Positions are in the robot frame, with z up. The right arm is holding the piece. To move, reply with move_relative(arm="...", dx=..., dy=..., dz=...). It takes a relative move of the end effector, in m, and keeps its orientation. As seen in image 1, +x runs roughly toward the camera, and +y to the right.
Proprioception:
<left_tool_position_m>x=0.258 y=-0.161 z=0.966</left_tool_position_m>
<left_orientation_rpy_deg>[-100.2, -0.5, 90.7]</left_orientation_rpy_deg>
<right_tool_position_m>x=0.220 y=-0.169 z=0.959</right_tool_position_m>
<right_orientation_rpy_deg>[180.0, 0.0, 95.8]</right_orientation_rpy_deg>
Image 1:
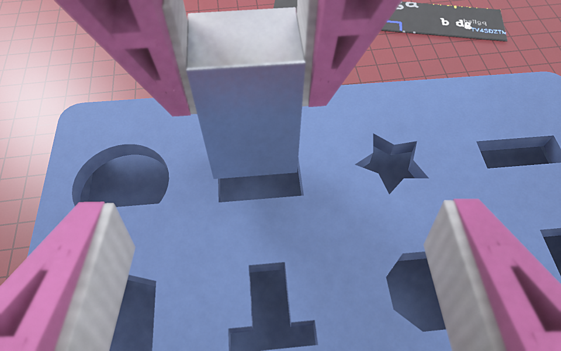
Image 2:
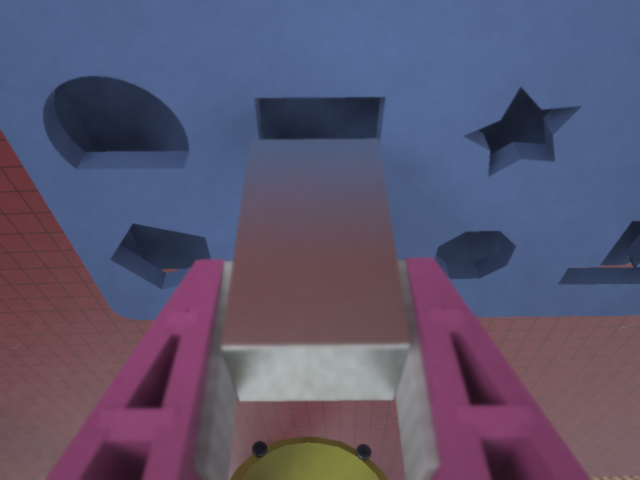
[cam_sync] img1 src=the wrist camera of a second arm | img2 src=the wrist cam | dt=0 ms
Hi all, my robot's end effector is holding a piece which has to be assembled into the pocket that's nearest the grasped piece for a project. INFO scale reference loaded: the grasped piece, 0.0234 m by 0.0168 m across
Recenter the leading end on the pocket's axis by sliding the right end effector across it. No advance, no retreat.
move_relative(arm="right", dx=0.000, dy=0.001, dz=0.000)
